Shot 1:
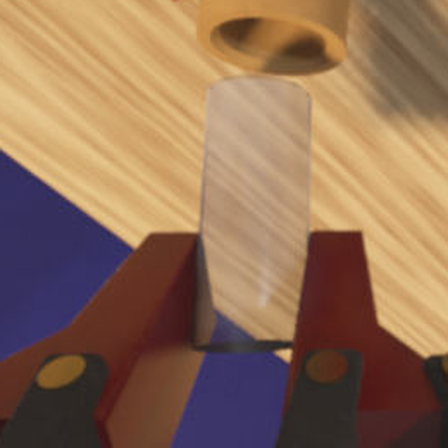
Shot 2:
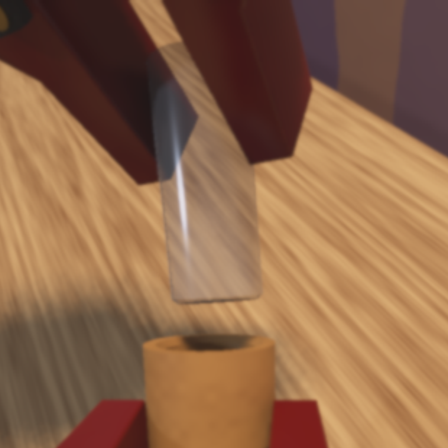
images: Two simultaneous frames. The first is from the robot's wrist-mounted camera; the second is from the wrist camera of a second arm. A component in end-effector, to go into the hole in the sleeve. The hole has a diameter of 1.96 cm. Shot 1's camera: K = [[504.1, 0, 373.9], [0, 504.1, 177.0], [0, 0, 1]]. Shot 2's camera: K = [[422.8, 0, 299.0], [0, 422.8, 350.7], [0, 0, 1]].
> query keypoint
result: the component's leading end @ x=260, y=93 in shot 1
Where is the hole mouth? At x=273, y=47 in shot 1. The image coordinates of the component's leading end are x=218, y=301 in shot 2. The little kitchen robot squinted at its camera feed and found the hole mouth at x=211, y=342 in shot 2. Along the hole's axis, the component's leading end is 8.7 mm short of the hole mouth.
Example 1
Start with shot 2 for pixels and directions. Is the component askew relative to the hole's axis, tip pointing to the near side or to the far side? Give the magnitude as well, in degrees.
near side, 1°

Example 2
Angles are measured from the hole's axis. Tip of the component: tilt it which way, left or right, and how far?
3° to the left
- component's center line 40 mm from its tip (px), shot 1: x=252, y=319
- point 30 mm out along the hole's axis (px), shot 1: x=258, y=208
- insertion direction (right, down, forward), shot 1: [0.05, -0.98, 0.19]
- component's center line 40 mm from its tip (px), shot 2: x=200, y=92
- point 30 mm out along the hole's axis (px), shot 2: x=206, y=193
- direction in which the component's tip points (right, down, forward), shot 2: [0.06, 0.98, 0.17]
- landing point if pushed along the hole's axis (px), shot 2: x=219, y=342
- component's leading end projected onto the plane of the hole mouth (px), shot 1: x=264, y=48

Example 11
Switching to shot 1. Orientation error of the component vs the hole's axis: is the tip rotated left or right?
left

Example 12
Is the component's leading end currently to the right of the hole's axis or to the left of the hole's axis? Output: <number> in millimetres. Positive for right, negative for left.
-1.5

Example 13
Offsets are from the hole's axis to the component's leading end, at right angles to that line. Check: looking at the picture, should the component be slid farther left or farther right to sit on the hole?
Farther right
